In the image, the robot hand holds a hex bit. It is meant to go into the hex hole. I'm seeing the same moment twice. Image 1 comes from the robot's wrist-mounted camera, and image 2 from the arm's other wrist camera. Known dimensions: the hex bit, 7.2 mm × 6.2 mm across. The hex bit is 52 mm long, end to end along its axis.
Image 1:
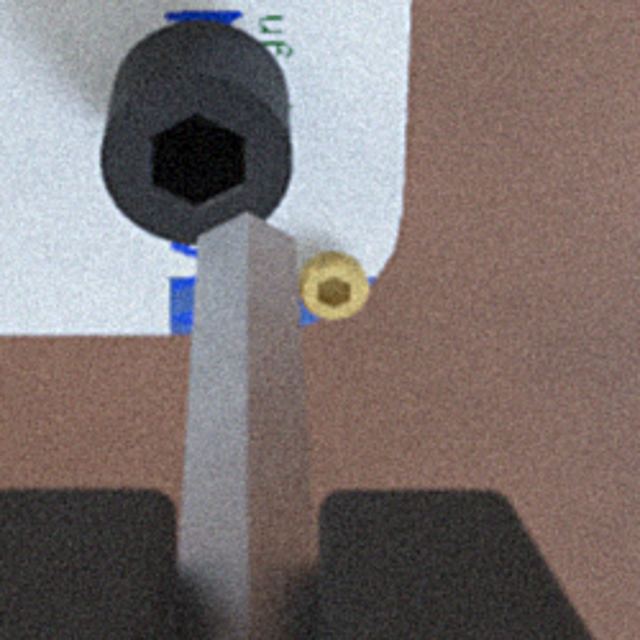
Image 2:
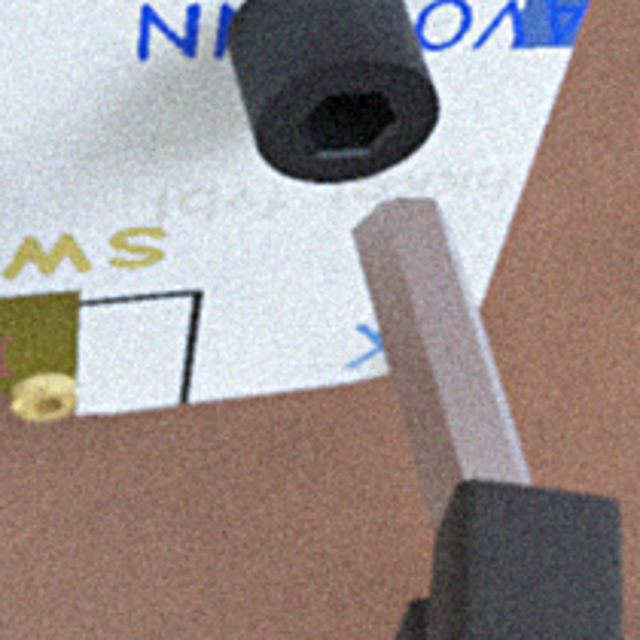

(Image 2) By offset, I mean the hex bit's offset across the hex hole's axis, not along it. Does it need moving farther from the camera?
Yes.
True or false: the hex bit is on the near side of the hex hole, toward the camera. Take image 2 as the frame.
True
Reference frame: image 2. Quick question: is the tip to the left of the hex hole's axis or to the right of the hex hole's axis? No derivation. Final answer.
Right
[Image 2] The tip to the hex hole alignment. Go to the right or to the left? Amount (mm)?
1.3 mm left
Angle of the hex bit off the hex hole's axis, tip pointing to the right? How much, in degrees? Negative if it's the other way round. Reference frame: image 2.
2
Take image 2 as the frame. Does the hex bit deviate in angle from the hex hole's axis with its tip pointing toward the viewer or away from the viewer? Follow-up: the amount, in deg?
1° away
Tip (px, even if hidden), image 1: [246, 258]
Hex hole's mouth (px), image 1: [196, 162]
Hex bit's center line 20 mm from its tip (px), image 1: [247, 473]
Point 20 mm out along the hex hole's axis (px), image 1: [185, 333]
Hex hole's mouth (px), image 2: [349, 124]
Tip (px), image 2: [399, 221]
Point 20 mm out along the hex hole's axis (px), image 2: [419, 342]
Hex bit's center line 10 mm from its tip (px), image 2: [433, 338]
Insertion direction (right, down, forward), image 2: [-0.34, -0.82, 0.45]
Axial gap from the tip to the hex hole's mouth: 12.1 mm
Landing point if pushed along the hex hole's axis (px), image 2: [356, 92]
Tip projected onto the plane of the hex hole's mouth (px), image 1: [246, 162]
